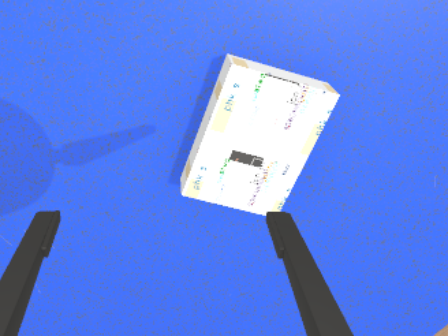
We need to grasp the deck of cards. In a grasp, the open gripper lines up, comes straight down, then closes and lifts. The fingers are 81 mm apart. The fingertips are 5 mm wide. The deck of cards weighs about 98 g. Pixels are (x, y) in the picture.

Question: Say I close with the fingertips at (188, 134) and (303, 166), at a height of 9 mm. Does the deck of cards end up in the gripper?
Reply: Yes.
